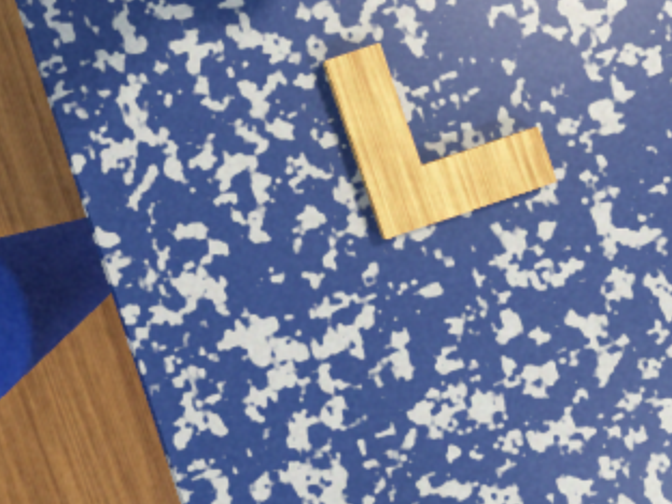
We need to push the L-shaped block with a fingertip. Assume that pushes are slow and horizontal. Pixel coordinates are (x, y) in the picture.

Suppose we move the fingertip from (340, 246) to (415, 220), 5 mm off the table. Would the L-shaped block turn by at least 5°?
Yes.
